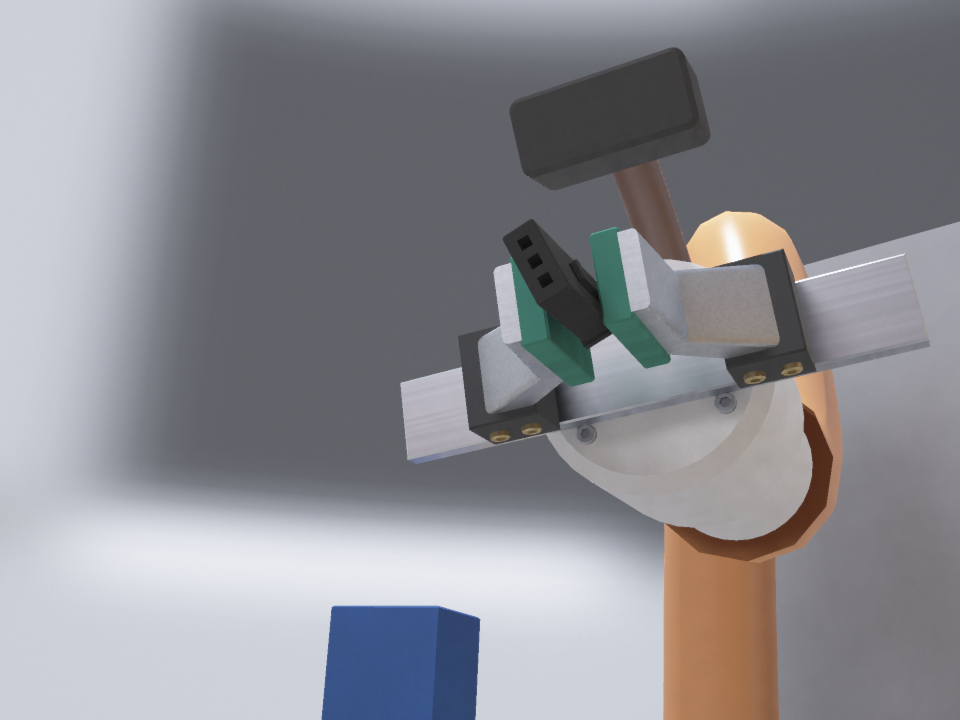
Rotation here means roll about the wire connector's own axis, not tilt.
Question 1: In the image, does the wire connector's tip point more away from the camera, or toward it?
toward

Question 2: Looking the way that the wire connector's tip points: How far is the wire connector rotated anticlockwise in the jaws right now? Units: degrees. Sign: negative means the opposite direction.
-18

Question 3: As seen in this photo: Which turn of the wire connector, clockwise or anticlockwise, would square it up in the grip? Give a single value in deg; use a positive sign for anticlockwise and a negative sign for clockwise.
-18

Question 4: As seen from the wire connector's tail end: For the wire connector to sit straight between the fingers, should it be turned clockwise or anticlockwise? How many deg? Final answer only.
18 degrees anticlockwise

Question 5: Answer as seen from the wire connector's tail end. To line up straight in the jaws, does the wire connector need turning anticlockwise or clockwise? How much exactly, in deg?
18 degrees anticlockwise
